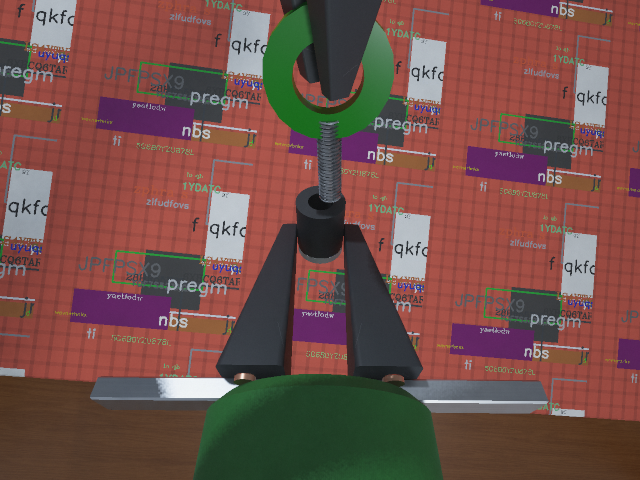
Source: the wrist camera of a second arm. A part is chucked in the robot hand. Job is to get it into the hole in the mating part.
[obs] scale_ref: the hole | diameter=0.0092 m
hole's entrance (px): (320, 201)
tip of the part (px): (330, 196)
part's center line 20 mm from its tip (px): (329, 144)
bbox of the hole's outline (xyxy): [308, 193, 333, 210]
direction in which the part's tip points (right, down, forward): [0.04, 0.72, 0.70]
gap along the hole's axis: 2.4 mm
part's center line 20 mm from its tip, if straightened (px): (331, 147)
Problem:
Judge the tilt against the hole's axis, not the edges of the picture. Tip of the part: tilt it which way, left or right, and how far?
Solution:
2° to the left
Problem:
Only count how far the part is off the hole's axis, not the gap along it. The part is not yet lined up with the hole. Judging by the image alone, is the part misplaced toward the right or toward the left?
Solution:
Toward the right
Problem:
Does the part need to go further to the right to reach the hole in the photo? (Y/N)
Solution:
N
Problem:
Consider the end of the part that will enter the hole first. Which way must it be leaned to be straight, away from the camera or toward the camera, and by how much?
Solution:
Away from the camera, 4°
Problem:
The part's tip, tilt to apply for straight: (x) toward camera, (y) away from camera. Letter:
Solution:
y
